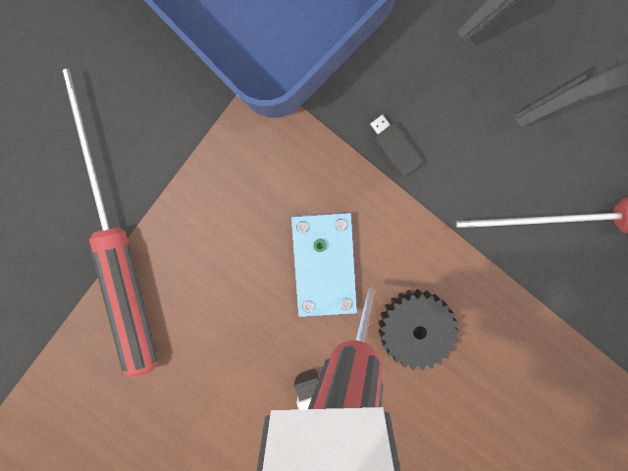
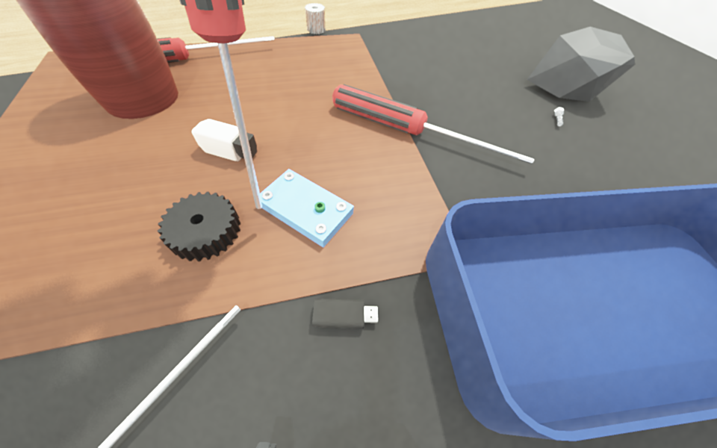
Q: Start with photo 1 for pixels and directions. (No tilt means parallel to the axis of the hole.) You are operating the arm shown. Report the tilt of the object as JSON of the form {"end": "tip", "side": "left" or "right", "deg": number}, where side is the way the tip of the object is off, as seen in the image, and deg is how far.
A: {"end": "tip", "side": "right", "deg": 9}

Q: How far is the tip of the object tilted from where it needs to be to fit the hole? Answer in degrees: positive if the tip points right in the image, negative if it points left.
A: +9°

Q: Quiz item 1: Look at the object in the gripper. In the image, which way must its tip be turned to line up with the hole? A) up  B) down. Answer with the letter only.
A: B

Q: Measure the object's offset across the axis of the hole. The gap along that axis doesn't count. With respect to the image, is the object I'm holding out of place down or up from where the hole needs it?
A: down

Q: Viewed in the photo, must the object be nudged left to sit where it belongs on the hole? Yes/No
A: Yes
